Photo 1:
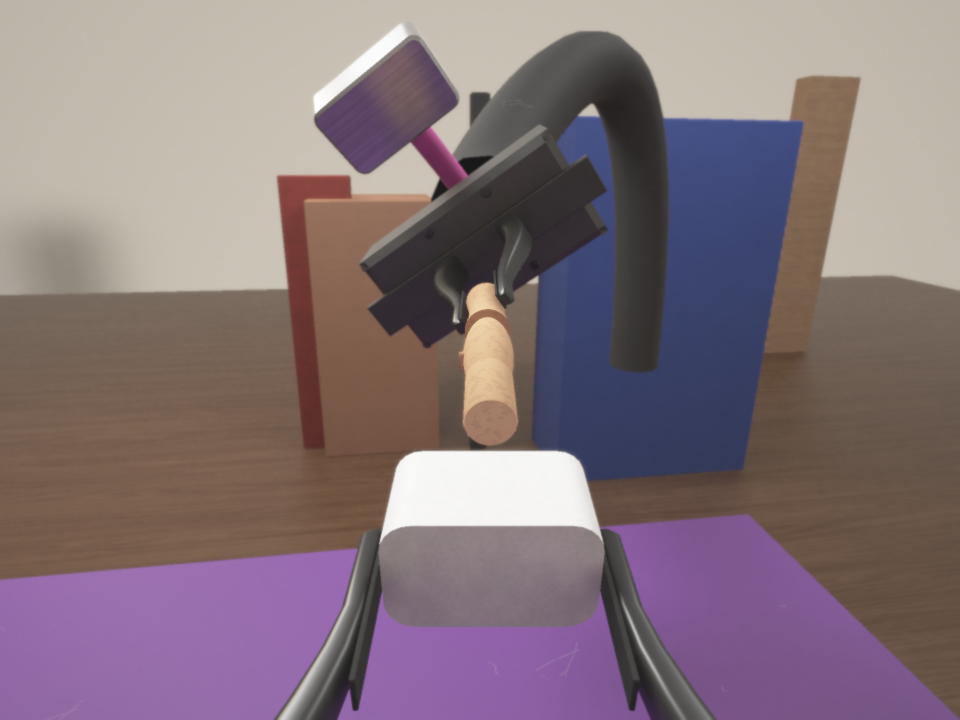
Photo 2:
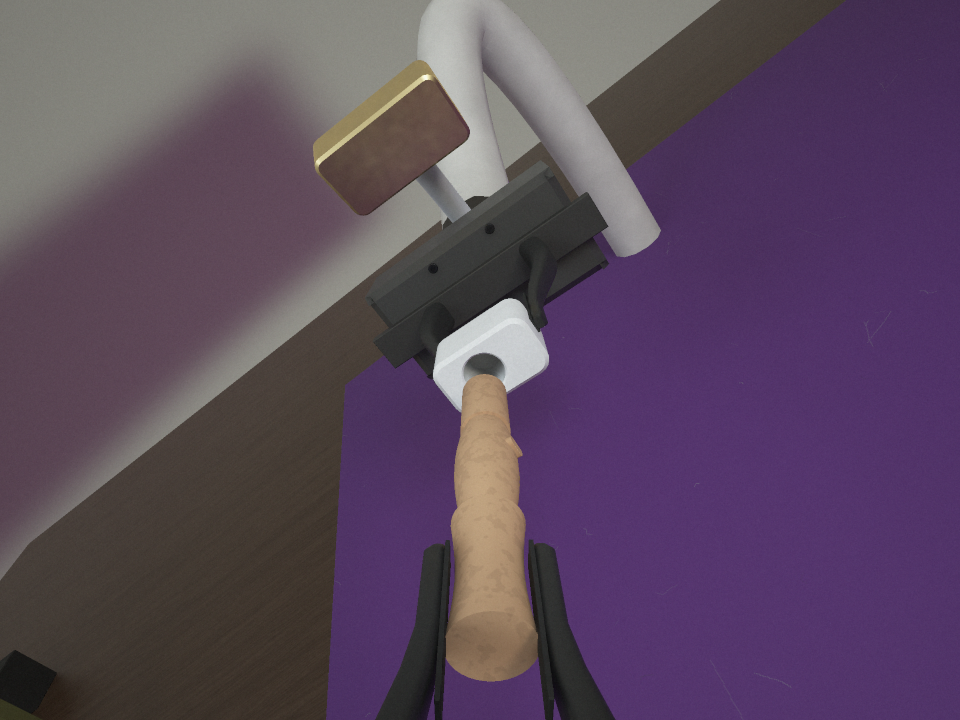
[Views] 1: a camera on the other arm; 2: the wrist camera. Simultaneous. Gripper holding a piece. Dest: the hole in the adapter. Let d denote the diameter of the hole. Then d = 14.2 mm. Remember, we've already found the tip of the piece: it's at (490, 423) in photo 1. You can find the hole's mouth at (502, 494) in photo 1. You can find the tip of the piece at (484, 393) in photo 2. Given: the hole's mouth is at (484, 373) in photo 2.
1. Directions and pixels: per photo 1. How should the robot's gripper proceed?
Move the piece 2 mm right and 4 mm away from the camera. Then guide it straight in.
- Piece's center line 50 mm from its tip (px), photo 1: (487, 341)
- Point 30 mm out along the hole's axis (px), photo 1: (498, 419)
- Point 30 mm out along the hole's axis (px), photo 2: (485, 417)
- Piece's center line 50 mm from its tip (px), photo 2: (487, 496)
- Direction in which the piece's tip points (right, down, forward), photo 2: [-0.01, -0.39, 0.92]
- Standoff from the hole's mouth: 23 mm
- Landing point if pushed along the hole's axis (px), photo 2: (483, 362)
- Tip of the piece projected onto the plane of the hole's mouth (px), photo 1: (492, 480)
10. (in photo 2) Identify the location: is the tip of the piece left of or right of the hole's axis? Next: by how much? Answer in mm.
0 mm
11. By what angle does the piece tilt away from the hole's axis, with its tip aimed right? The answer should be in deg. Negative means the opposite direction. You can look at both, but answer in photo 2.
0
